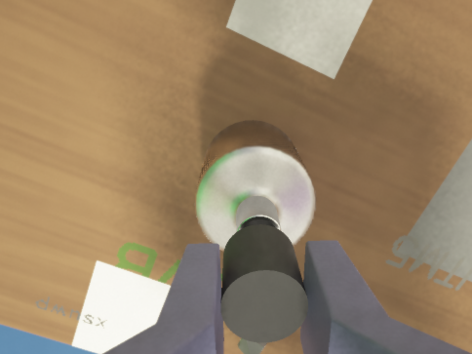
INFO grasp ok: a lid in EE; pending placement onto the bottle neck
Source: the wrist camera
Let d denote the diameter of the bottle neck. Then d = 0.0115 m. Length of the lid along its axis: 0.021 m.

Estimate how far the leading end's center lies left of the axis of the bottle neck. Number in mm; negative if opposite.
0.7

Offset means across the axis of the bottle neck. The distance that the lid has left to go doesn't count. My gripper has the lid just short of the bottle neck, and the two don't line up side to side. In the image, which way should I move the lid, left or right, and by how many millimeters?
Right, 0.7 mm

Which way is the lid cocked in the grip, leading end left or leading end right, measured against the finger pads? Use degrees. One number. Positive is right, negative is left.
0
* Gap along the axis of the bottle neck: 11.1 mm
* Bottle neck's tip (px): (259, 236)

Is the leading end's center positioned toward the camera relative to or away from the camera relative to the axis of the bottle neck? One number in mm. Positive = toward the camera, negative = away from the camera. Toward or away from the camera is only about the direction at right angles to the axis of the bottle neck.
0.2
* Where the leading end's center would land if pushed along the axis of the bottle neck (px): (256, 236)
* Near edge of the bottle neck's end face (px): (256, 215)
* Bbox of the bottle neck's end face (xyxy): [236, 215, 282, 257]
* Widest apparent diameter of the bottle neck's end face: 46 px
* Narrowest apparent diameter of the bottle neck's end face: 41 px
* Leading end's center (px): (258, 256)
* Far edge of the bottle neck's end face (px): (261, 256)
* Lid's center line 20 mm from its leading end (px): (264, 306)
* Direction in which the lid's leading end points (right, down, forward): [-0.01, -0.48, 0.88]
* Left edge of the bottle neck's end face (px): (236, 239)

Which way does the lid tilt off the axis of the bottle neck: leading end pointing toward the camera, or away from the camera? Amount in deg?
0 degrees
